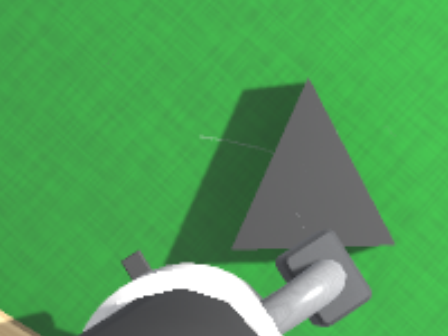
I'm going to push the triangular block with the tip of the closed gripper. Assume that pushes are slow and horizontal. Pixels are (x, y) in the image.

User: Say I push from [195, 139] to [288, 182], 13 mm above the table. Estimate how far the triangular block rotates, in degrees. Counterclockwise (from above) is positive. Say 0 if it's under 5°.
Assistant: 0
